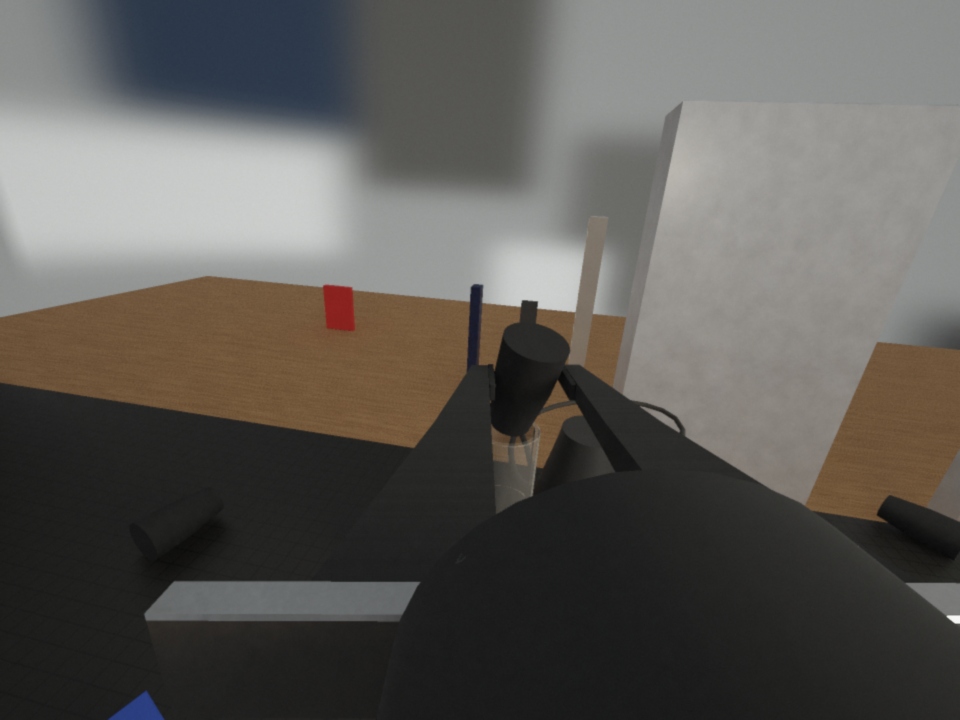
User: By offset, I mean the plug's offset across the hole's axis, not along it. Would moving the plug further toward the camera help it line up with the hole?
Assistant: No

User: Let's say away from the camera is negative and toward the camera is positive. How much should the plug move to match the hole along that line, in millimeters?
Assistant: -3.5 mm

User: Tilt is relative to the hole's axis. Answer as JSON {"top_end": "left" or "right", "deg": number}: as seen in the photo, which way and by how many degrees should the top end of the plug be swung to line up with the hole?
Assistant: {"top_end": "left", "deg": 9.8}

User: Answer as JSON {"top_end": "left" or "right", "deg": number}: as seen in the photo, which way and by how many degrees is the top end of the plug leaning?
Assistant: {"top_end": "right", "deg": 9.8}

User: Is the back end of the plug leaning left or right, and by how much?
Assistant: Right, 9.8°

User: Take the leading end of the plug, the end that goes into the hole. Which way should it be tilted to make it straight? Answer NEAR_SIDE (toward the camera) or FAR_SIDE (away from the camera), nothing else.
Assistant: NEAR_SIDE

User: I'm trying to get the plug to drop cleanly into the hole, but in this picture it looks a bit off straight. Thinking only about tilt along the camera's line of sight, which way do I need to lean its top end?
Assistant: Away from the camera

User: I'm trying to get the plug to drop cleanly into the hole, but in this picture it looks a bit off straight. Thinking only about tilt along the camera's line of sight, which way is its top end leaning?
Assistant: Toward the camera
